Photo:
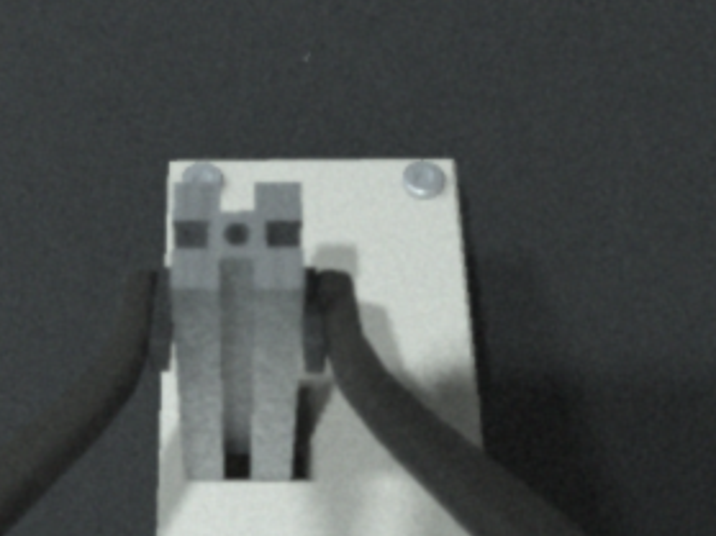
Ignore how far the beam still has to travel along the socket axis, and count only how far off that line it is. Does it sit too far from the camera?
No.

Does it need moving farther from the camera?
Yes.

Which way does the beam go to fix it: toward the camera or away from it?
Away from the camera, 0.8 mm.

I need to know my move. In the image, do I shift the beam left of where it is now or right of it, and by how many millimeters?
Right of it, 2.9 mm
